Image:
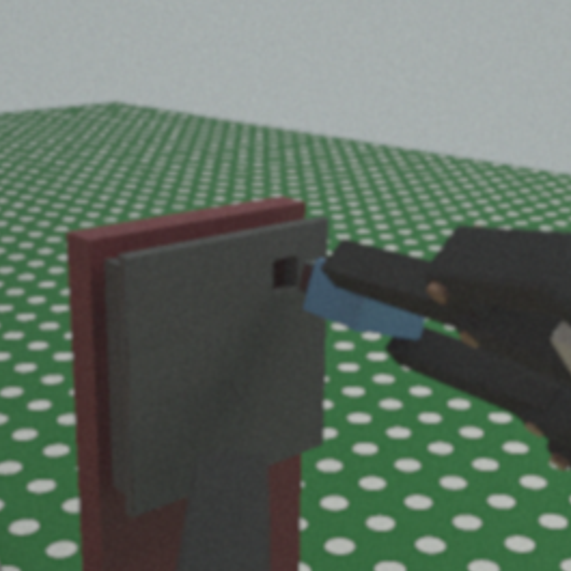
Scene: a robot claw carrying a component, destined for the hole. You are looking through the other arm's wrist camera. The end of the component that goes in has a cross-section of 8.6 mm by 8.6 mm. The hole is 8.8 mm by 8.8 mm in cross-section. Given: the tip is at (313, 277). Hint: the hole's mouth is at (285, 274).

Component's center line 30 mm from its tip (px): (389, 307)
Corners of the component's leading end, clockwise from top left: (305, 260), (328, 264), (320, 294), (297, 290)
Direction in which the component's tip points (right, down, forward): [-0.64, -0.25, 0.73]
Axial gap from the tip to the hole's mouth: 6.1 mm
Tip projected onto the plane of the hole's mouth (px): (297, 272)
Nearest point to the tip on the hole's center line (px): (301, 279)

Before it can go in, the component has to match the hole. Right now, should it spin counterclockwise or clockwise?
counterclockwise

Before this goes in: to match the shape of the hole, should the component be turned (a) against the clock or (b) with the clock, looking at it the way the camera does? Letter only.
a

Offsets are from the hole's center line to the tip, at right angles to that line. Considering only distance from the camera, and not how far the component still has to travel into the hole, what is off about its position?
It is too far from the camera

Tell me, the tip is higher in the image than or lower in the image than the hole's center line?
Higher

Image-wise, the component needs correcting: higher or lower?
Lower

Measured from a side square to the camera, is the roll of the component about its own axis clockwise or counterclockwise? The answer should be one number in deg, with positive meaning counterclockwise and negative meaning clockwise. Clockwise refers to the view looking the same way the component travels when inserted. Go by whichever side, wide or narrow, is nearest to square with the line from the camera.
9

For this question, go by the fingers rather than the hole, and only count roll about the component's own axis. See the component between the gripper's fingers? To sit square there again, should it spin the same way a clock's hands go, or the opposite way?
It should spin the same way as a clock's hands, by 32°.

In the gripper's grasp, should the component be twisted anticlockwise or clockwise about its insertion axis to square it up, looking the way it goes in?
Clockwise

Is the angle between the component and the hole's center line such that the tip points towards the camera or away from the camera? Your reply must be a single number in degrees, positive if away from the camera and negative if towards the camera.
4

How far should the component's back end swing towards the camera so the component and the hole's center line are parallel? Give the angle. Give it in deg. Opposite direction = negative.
-4
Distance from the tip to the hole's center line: 4.1 mm
